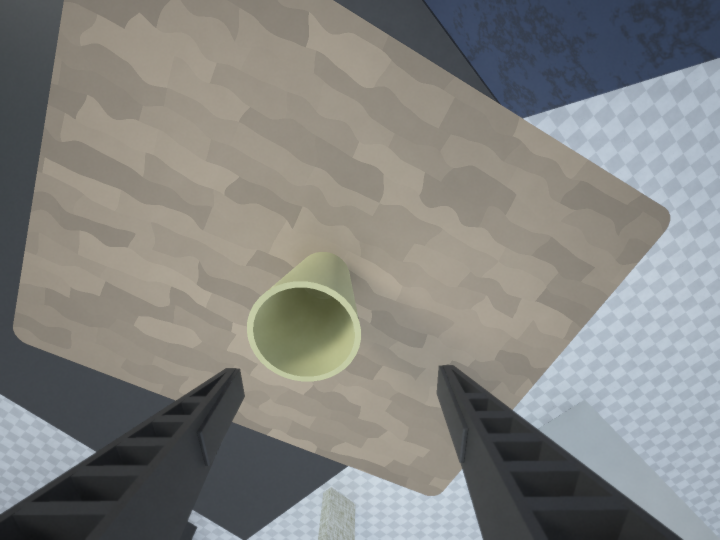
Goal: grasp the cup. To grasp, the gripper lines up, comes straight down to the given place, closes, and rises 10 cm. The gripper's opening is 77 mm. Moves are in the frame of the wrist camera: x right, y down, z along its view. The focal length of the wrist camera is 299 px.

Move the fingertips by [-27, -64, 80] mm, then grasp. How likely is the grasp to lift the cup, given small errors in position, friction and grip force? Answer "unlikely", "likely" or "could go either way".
unlikely

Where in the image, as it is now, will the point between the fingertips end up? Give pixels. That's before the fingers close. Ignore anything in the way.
[307, 238]
